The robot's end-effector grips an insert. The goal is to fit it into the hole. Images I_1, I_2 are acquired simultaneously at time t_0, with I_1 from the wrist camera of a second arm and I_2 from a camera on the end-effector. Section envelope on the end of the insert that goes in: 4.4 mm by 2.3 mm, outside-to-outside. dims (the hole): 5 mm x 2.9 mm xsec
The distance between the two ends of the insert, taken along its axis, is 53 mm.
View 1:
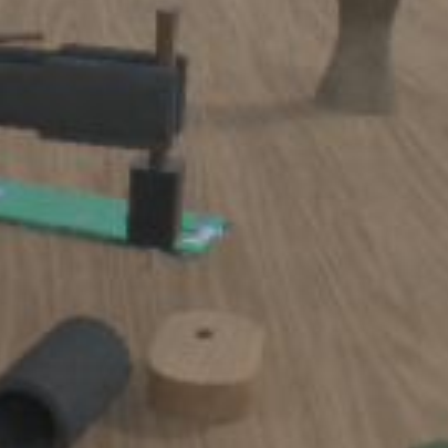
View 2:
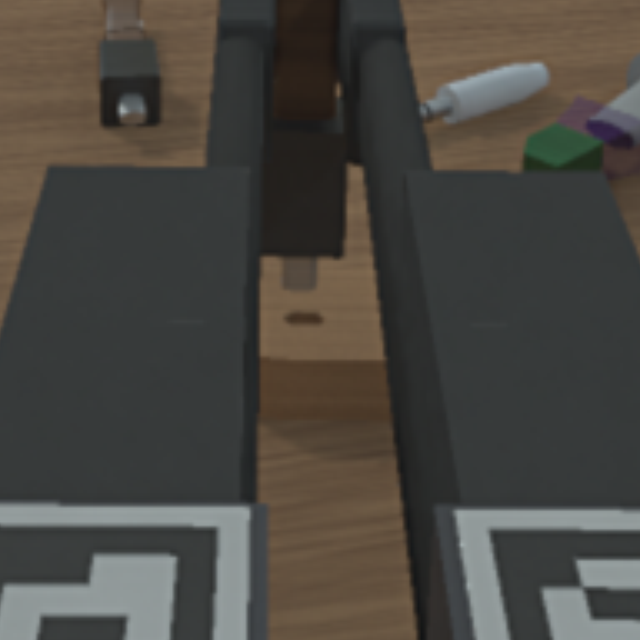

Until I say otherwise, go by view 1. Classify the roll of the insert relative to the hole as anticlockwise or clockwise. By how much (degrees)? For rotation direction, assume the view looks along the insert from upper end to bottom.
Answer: Hard to tell from this view: probably between 8 degrees clockwise and 28 degrees anticlockwise. I'd look again from closer, or from another side.

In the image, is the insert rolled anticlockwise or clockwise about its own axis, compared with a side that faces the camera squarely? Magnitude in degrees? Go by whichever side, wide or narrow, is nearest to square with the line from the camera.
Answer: Can't tell exactly from this view: somewhere between 73 degrees clockwise and 2 degrees clockwise. I'd look again from closer, or from another side.

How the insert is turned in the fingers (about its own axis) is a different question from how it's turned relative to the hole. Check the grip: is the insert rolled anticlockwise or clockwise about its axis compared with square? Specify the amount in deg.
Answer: Hard to tell from this view: somewhere between 33 degrees clockwise and 3 degrees anticlockwise. A closer look or another angle would help.

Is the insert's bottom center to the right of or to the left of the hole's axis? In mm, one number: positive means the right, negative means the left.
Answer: -11.5

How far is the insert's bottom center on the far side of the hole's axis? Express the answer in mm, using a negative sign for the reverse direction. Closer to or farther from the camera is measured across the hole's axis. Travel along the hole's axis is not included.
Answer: 2.7

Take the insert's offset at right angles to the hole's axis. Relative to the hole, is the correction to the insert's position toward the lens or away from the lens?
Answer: Toward the lens

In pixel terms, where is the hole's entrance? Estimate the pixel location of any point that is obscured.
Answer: (203, 333)

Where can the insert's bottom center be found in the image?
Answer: (151, 269)

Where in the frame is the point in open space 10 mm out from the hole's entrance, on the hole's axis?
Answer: (207, 287)

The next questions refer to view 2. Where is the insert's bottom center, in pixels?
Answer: (299, 286)

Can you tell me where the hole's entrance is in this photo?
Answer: (304, 318)

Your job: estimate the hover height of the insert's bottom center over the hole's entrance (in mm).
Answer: 11.8

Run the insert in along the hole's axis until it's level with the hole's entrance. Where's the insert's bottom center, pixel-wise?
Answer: (296, 372)

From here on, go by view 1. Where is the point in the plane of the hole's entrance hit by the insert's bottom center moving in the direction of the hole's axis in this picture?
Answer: (147, 323)

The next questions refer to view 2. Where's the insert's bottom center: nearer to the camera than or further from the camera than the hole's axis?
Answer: nearer

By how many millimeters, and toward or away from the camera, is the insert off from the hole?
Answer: 11.7 mm toward the camera.
